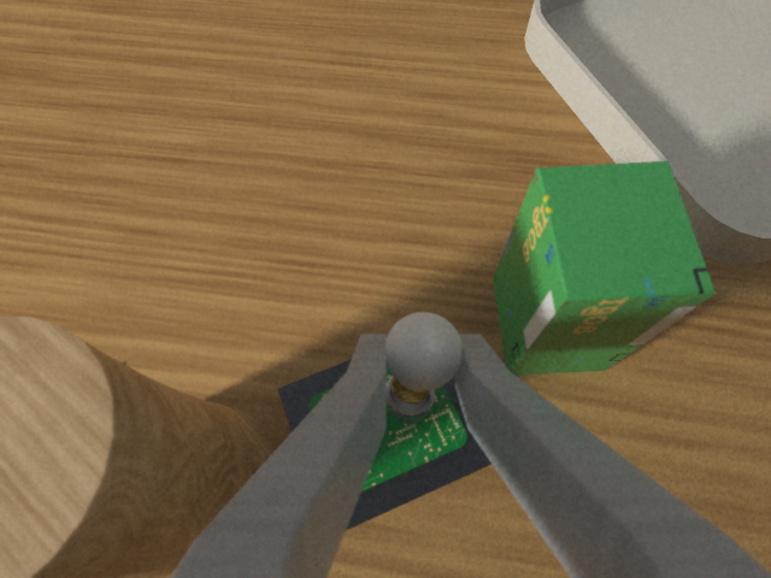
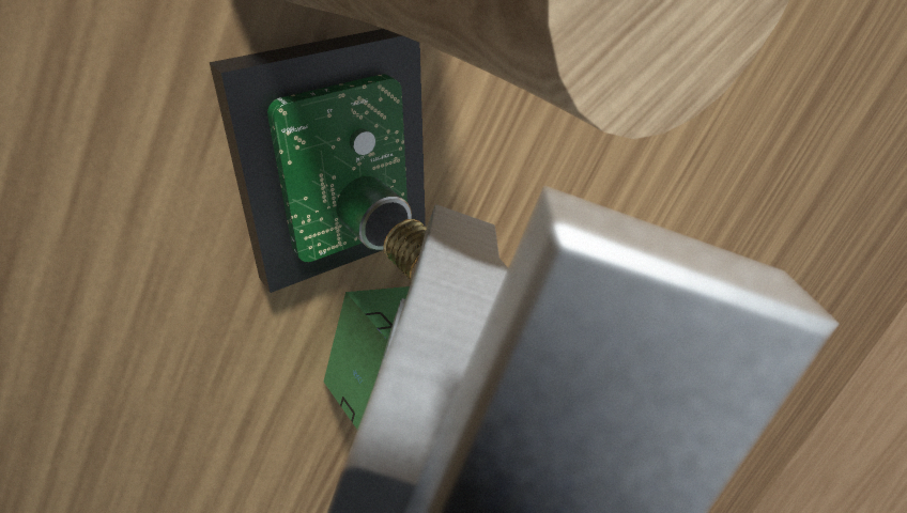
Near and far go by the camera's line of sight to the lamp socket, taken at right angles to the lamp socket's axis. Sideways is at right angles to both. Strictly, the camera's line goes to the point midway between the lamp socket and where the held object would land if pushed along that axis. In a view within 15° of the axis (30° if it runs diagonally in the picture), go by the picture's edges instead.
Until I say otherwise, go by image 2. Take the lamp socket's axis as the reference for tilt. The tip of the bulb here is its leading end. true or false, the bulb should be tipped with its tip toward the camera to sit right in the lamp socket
false

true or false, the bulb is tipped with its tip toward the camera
true
